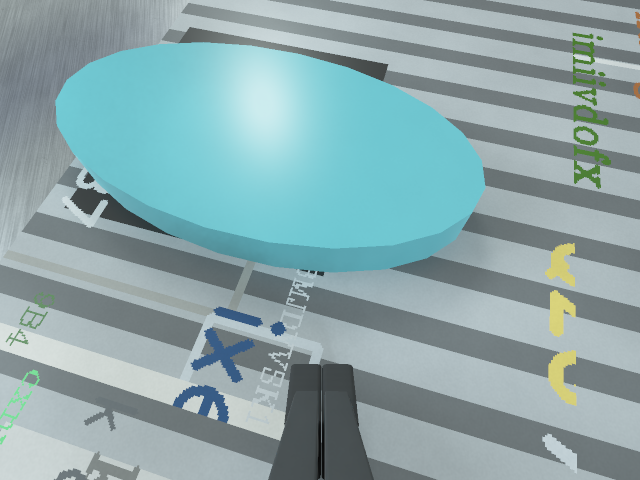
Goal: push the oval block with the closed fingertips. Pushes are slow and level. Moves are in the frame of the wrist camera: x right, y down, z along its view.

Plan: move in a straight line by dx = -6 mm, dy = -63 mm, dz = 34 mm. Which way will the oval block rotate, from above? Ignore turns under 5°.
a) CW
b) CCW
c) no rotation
b
